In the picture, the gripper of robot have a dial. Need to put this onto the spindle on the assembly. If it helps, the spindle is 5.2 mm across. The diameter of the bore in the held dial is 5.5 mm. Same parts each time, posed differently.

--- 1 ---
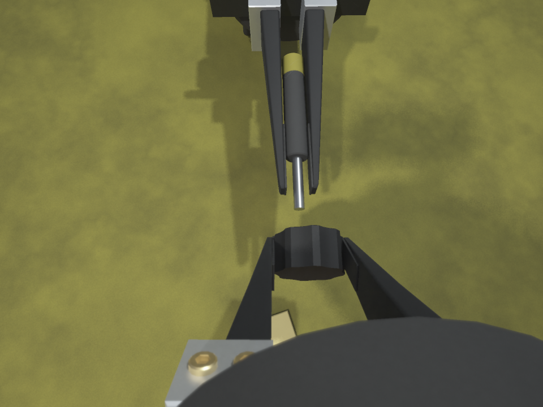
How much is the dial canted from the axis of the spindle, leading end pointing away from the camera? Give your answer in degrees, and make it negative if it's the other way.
+6

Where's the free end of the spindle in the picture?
(299, 209)

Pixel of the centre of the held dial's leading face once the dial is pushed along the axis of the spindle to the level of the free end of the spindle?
(306, 209)

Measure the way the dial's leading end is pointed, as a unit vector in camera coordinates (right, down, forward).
[0.00, -0.92, 0.39]

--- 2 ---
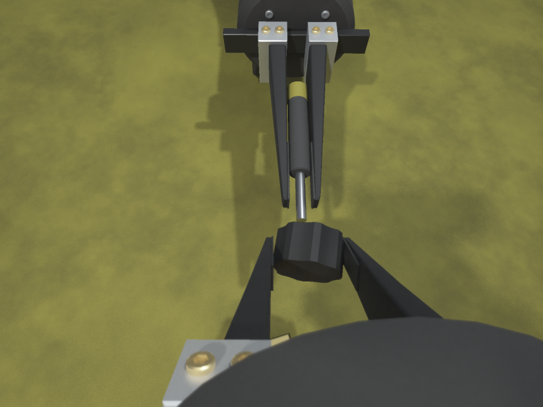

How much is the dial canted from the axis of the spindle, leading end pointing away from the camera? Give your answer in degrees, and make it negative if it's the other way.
+2

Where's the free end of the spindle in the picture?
(301, 220)

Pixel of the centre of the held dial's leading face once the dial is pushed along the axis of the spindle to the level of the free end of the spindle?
(310, 216)

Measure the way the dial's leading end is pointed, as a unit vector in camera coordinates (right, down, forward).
[0.16, -0.88, 0.45]

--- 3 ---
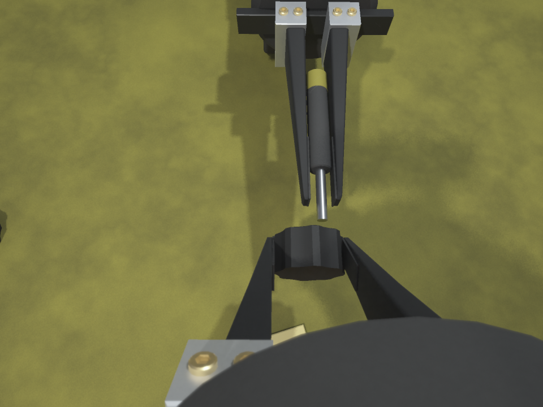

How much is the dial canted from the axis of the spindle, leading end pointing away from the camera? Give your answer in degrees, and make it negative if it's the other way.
+3

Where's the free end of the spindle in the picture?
(322, 220)

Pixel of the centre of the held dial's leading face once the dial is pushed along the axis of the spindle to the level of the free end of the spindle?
(307, 219)

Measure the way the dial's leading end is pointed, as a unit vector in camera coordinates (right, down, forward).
[0.00, -0.92, 0.39]

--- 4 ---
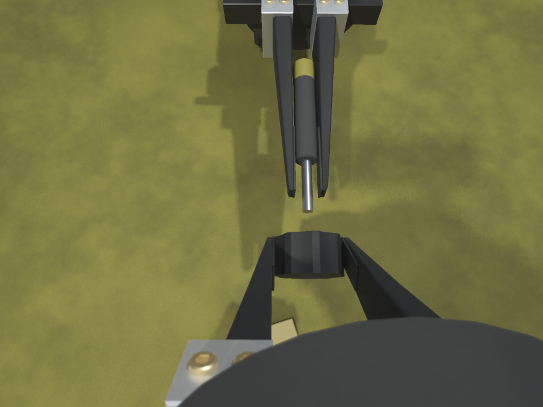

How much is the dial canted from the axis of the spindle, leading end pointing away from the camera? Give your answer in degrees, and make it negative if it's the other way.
-4

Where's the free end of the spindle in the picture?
(307, 211)

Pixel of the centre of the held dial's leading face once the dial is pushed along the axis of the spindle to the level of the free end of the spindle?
(307, 212)

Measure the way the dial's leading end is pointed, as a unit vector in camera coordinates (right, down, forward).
[0.00, -0.96, 0.28]

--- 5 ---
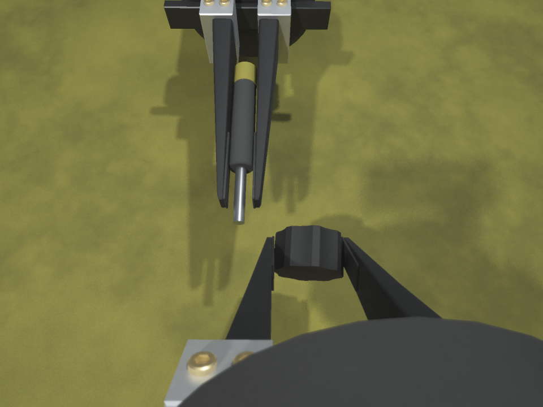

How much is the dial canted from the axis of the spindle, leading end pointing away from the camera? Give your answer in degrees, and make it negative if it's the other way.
0

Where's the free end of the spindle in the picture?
(238, 222)

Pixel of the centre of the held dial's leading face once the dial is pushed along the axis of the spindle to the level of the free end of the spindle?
(309, 233)

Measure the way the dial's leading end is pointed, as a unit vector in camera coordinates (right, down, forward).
[0.07, -0.92, 0.39]

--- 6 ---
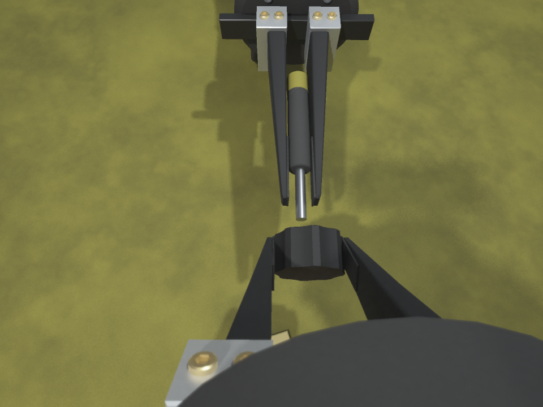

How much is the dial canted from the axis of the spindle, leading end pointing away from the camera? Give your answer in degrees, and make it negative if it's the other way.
0

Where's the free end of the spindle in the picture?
(301, 219)

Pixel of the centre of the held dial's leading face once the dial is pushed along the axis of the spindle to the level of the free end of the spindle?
(307, 220)

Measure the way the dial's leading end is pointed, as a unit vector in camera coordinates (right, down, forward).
[0.00, -0.92, 0.39]

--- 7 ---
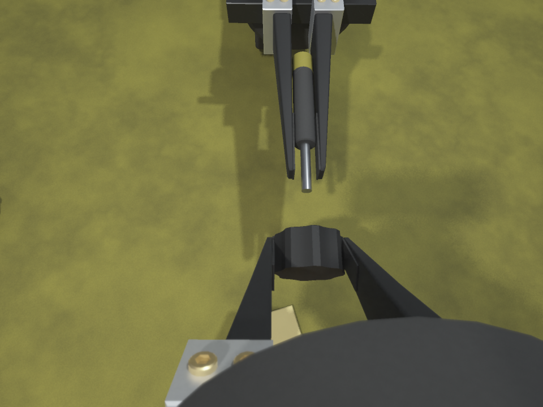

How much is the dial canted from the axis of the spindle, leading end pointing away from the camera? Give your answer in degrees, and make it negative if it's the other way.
0

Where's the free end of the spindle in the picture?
(306, 190)

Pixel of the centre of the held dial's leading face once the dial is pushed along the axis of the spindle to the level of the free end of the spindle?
(306, 190)

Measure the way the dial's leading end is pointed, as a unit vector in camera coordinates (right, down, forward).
[0.00, -0.92, 0.39]
